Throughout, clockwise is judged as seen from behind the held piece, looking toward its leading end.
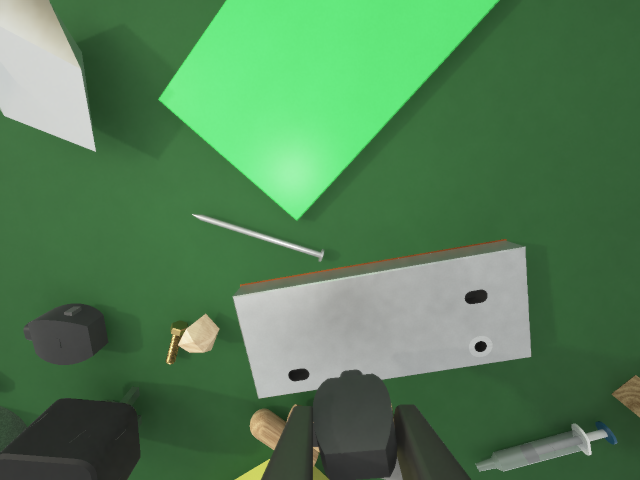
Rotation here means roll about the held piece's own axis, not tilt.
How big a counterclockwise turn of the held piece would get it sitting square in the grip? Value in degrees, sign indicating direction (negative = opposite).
-11.3
